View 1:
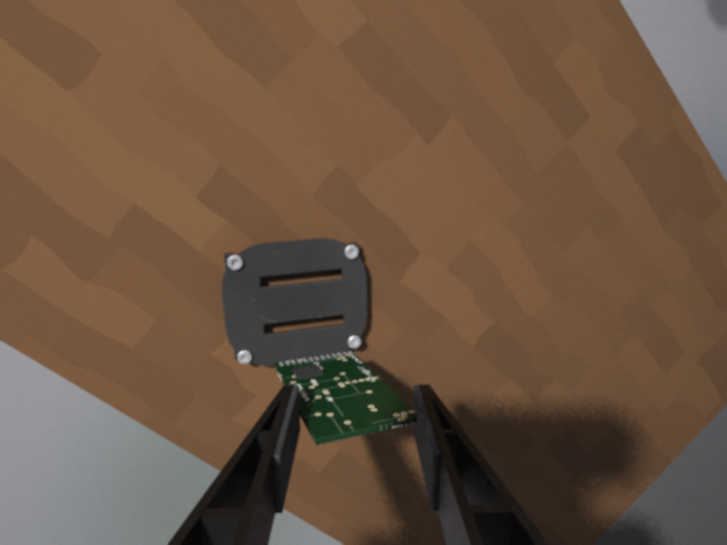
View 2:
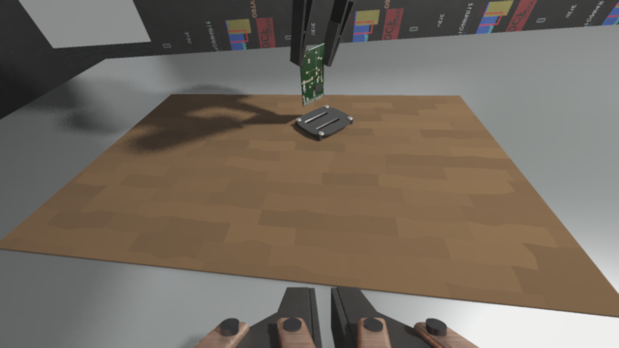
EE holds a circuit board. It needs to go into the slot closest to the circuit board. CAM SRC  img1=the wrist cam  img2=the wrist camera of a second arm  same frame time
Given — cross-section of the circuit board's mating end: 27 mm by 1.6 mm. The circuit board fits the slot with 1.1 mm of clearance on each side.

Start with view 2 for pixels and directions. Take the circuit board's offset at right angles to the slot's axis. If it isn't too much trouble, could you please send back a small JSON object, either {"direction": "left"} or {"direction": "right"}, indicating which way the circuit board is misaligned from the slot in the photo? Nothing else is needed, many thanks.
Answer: {"direction": "left"}
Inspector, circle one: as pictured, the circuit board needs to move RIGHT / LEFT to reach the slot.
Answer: Right
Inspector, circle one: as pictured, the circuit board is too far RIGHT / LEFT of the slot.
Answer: Left
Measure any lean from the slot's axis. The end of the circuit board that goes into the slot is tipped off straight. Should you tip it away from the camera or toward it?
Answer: toward
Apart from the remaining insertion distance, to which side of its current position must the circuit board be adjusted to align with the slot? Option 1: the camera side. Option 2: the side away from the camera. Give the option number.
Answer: 1
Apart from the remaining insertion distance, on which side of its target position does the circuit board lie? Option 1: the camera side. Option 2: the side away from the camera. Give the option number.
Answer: 2
